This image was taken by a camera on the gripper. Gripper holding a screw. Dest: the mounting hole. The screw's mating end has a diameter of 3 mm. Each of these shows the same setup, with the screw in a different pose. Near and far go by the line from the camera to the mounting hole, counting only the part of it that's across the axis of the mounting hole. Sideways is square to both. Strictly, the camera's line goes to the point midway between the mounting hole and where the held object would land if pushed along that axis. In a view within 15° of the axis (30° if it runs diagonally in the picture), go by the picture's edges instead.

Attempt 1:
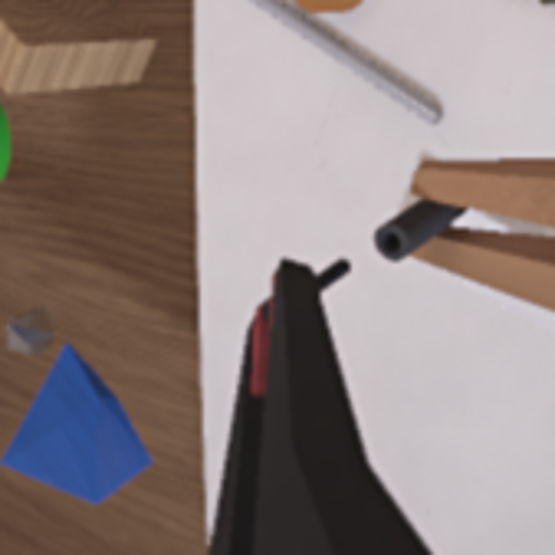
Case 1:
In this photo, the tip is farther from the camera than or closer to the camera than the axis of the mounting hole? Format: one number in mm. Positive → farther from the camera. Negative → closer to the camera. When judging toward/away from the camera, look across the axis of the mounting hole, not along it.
-1.0

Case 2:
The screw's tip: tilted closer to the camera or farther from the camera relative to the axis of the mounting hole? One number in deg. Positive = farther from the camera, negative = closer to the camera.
+5

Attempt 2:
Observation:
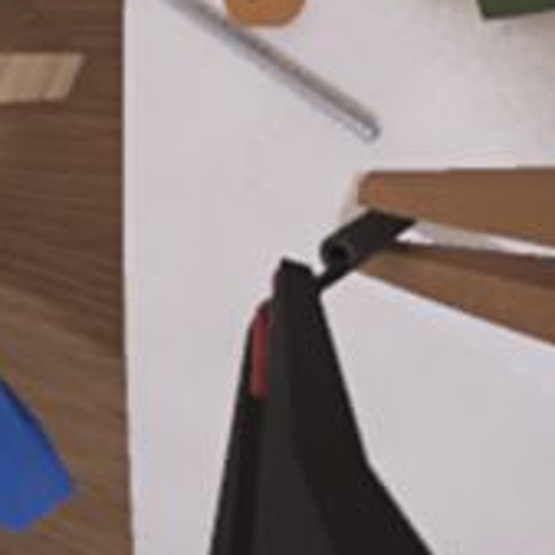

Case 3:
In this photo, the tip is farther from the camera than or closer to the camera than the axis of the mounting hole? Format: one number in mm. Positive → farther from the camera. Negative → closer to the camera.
-0.6

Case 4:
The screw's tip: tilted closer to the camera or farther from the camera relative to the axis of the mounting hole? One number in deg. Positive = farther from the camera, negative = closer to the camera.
+1
